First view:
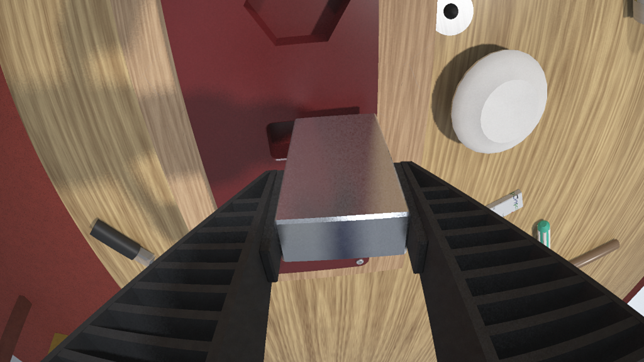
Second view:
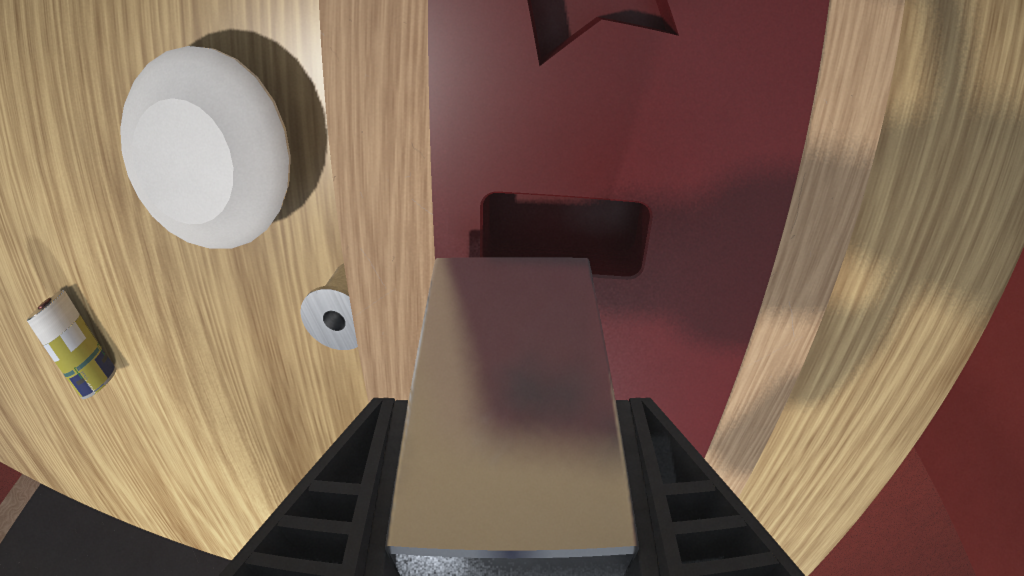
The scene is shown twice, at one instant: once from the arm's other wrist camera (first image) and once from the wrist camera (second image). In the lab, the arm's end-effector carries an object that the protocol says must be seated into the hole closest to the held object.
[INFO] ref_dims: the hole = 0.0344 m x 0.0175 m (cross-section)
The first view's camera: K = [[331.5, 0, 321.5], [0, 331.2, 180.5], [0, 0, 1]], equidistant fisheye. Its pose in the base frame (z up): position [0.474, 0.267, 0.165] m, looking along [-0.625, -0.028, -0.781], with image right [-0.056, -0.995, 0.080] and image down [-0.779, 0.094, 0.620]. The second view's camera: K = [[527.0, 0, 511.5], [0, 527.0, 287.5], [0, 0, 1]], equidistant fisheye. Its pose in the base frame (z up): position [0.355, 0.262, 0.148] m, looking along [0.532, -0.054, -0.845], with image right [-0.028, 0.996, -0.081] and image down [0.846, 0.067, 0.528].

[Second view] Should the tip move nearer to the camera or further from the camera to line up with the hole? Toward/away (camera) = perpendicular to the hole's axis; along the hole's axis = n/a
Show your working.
The second view: tip at (511, 282), hole at (564, 237)
The first view: tip at (336, 131), hole at (309, 138)
Let g be the gap along the axis, d the offset away from the second view's camera, and s the offset to the right in the second view
s ≈ -10.1 mm
In the second view it looks 9.0 mm out along the axis: 0.44 g + 0.89 d + 0.09 s = 9.0
In the first view it looks -2.0 mm out along the axis: 0.52 g - 0.85 d - 0.02 s = -2.0
Solving: g = 7.7 mm, d = 7.3 mm
Answer: nearer
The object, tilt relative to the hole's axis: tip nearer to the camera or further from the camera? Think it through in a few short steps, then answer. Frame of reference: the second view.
Tip at (511, 282)
50 mm back along its center line: (511, 508)
If it were straight, that would be at (480, 486)
The difference has a component of 21.8 px further from the camera
At about 4.25 px/mm, that's 21.8 / 4.25 = 5.1 mm
Its back end leans asin(5.1 / 50) = 6° that way, so its tip points nearer to the camera
Answer: nearer
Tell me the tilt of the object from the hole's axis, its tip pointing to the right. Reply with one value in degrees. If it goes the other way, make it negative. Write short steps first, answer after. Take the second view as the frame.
Tip at (511, 282)
50 mm back along its center line: (511, 508)
If it were straight, that would be at (480, 486)
The difference has a component of 32.3 px to the right
At about 7.61 px/mm, that's 32.3 / 7.61 = 4.2 mm
Its back end leans asin(4.2 / 50) = 5° that way, so its tip points to the left
Answer: -5
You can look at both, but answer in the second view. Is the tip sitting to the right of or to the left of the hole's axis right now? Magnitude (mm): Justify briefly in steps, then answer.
Tip at (511, 282), hole at (564, 237)
Gap along the axis ≈ 7.9 mm
Pushed straight in, it lands at (514, 263)
Its miss has a component of 47.8 px to the left
Scale that way ≈ 4.74 px/mm
Offset = 47.8 / 4.74 = 10.1 mm
Answer: left, 10.1 mm
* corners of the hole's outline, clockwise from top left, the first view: (265, 124), (351, 116), (351, 152), (271, 160)
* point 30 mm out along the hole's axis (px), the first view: (314, 185)
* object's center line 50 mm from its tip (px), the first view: (341, 213)
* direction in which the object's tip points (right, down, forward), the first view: [0.01, -0.54, 0.84]
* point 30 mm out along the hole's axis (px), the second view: (565, 321)
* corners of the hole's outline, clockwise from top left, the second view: (482, 192), (652, 204), (640, 278), (482, 268)
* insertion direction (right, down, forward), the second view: [0.08, -0.53, 0.85]
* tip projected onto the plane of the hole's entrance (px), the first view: (334, 121)
